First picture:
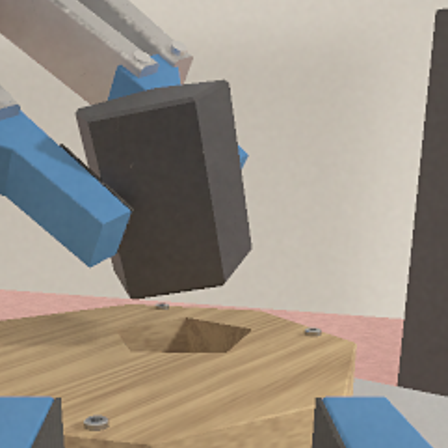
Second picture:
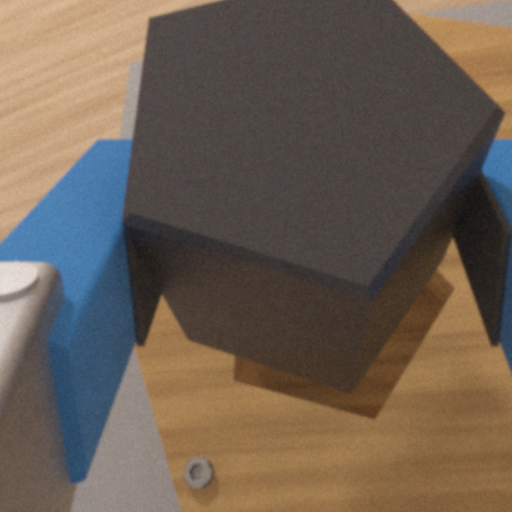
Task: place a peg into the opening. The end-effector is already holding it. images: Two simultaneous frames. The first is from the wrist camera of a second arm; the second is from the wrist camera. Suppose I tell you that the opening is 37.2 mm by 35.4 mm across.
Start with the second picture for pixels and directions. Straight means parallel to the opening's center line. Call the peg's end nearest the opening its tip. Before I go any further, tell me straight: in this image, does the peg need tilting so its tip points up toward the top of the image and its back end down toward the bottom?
No

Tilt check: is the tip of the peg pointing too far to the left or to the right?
left

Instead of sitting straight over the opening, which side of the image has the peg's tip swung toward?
Left

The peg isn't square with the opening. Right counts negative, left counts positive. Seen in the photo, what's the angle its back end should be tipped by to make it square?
13.6°
